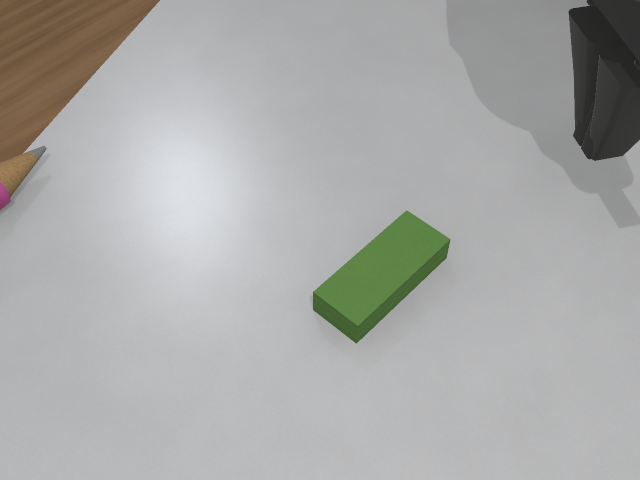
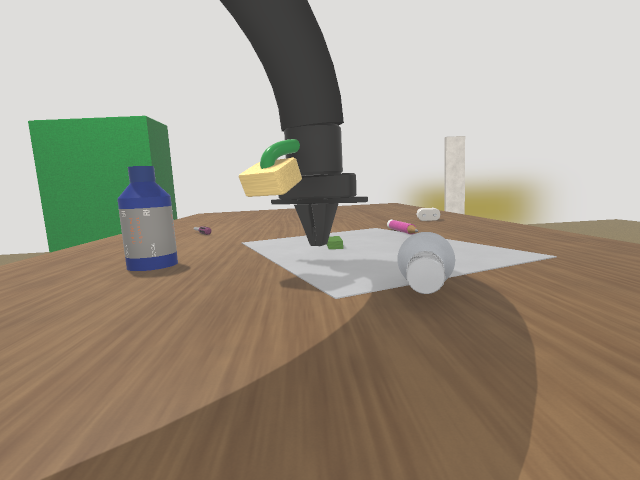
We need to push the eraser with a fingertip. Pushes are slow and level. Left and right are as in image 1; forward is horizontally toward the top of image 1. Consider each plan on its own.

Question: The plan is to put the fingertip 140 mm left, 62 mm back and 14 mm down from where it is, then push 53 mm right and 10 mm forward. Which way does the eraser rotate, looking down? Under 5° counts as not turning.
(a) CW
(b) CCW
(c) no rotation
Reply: b

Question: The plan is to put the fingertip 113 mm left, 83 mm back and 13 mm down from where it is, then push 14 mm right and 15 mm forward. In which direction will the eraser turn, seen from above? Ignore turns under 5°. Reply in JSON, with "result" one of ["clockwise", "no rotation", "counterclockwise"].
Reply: {"result": "no rotation"}

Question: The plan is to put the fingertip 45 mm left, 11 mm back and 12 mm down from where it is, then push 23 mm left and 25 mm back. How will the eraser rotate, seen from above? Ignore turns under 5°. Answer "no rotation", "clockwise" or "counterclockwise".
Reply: no rotation

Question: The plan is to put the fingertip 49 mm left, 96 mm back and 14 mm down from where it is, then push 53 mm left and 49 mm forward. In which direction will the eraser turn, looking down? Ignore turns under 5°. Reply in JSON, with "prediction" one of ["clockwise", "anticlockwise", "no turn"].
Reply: {"prediction": "clockwise"}

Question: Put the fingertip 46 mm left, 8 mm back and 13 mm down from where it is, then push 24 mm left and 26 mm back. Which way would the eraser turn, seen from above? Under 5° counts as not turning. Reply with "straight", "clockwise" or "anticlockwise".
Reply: straight

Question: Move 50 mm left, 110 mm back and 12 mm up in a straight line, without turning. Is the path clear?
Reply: Yes

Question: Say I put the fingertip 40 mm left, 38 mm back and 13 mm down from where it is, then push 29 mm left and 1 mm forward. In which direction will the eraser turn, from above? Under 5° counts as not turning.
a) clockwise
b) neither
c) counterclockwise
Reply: c

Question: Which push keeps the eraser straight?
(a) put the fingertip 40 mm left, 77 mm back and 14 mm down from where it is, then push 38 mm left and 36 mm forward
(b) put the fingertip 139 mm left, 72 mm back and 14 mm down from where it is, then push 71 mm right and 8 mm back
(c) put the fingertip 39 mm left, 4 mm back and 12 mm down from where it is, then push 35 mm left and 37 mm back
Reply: (c)

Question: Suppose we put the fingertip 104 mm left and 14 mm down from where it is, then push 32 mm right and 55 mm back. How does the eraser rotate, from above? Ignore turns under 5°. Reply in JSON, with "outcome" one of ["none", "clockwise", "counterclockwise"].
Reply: {"outcome": "clockwise"}

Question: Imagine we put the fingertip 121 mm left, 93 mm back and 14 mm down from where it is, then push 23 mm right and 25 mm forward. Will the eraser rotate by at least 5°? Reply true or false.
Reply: false

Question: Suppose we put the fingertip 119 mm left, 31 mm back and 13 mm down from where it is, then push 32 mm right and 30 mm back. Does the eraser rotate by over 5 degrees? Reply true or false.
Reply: true

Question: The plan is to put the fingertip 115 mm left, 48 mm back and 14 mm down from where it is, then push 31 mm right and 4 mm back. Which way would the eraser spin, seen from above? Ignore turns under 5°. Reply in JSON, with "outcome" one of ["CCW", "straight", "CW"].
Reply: {"outcome": "CCW"}

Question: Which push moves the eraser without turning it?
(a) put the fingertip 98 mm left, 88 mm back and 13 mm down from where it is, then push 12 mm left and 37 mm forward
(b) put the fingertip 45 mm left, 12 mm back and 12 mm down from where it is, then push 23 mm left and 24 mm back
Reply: (b)

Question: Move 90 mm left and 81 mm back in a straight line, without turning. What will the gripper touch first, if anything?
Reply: Nothing

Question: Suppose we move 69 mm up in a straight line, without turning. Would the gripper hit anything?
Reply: No.
